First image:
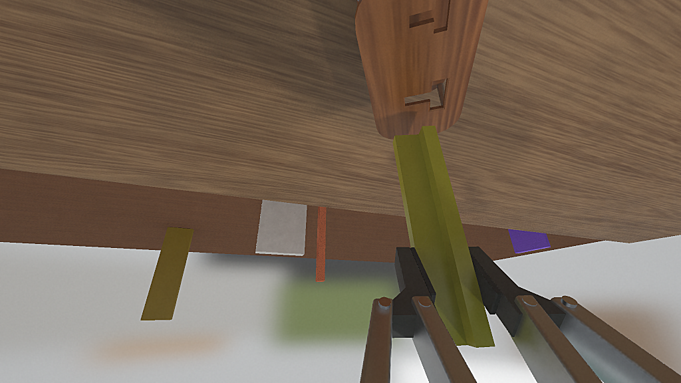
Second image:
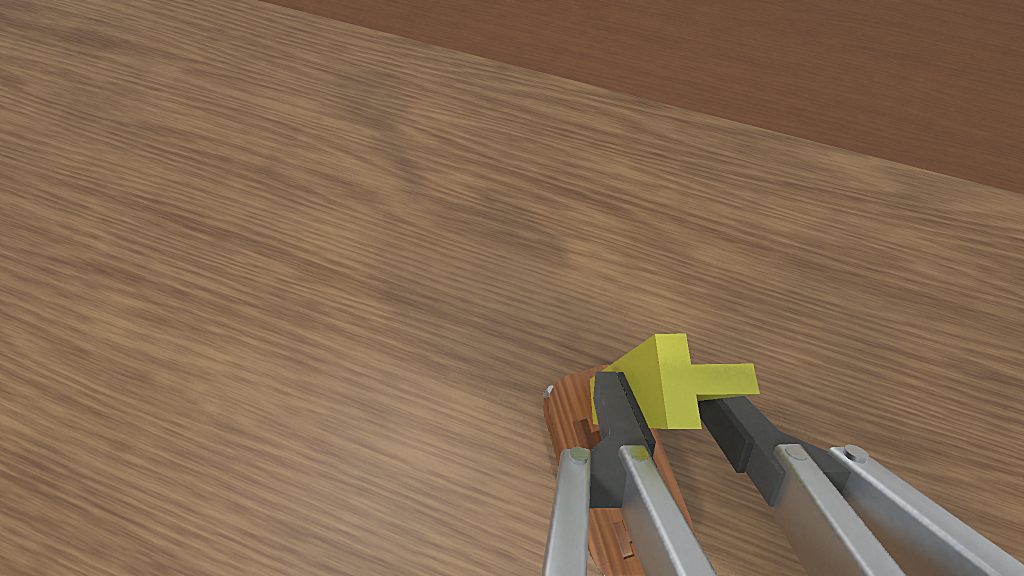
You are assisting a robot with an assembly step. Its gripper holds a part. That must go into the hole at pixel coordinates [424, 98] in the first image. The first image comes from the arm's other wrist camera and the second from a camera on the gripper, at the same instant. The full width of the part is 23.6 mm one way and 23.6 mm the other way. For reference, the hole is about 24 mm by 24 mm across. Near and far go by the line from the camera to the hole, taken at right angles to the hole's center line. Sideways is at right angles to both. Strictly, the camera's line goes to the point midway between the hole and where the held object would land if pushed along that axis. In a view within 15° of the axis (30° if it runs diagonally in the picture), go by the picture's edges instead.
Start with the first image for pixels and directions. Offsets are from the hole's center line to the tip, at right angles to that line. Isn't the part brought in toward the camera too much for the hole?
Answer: No
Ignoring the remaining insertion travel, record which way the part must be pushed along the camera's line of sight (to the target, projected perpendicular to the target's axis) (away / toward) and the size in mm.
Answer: Toward, 15.8 mm
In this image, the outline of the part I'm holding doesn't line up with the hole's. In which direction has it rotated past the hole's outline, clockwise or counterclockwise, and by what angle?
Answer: Clockwise, 15°.
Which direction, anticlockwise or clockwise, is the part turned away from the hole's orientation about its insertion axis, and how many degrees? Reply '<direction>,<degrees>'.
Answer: clockwise,15
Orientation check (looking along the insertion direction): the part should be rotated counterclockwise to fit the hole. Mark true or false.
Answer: True
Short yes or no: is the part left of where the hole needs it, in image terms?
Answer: Yes
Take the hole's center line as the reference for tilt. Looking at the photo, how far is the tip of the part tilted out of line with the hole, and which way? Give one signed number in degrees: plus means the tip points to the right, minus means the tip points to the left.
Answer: -3°
